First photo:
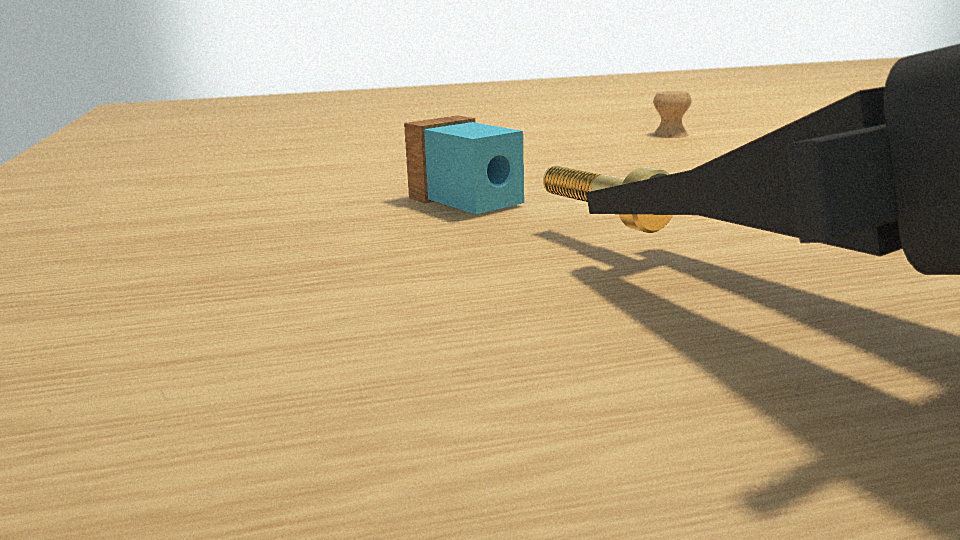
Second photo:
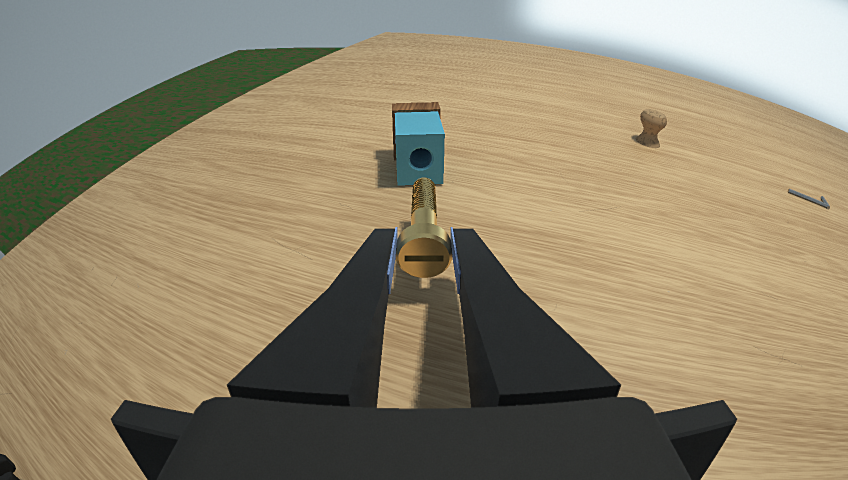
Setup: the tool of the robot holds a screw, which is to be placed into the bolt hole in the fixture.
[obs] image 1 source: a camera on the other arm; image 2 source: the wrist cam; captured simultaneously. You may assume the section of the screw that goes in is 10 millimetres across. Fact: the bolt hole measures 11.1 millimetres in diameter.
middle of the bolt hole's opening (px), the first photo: x=500, y=170
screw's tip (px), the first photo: x=553, y=179
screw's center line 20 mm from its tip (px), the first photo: x=591, y=187
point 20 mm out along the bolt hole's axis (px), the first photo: x=535, y=178
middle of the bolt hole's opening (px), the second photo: x=420, y=159
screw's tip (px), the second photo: x=424, y=187
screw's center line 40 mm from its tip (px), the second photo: x=424, y=241
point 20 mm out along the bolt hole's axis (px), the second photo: x=424, y=178
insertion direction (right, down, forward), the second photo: [-0.08, -0.61, 0.79]
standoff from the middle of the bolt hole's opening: 30.1 mm
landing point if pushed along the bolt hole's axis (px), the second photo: x=419, y=156
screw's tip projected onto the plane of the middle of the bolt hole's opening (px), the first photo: x=498, y=166
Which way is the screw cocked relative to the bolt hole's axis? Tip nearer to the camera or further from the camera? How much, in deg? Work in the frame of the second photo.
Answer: further, 2°
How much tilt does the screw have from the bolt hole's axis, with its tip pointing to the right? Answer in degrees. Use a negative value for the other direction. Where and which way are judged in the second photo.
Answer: 4
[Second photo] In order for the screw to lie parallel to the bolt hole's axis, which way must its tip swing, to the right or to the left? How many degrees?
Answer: left, 4°
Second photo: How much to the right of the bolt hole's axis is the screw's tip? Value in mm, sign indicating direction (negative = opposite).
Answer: -0.6
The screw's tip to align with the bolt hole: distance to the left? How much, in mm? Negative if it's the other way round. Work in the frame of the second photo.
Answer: -0.6
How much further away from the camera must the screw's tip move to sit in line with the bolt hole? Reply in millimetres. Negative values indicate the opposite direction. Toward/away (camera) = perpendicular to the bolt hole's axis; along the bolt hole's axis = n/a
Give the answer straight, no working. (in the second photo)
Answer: 1.6
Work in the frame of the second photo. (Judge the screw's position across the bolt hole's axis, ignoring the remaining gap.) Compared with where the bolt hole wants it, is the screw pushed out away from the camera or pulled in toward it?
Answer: Pulled in
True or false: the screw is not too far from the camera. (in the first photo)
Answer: True
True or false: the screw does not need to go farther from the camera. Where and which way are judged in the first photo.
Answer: False
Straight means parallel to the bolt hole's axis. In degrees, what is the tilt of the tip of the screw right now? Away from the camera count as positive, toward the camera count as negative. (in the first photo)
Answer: +5°
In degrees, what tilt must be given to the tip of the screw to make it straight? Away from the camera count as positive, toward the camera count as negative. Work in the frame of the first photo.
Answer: -5°
